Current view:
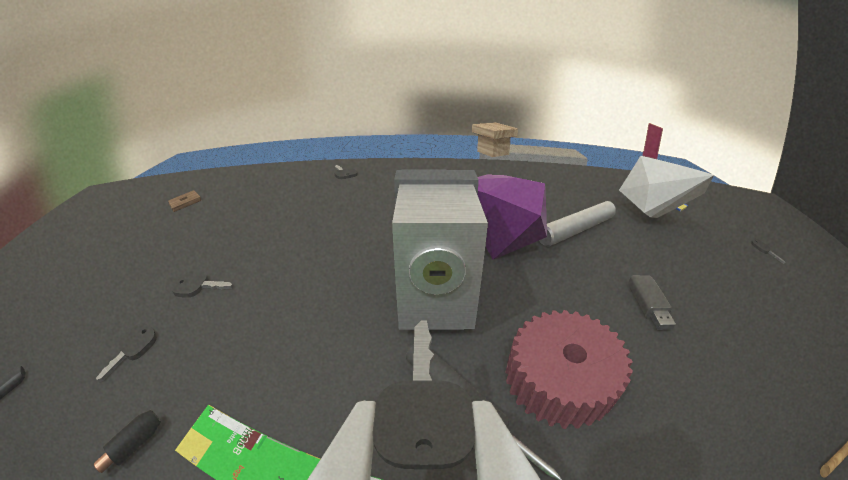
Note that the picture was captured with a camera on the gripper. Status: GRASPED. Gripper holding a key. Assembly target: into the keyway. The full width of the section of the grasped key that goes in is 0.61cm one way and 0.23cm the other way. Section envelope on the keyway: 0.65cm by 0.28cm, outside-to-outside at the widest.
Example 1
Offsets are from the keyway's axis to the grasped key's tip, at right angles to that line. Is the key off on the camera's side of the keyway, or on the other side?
the camera's side
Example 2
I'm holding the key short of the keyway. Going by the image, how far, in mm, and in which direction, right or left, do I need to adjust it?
5.4 mm, right
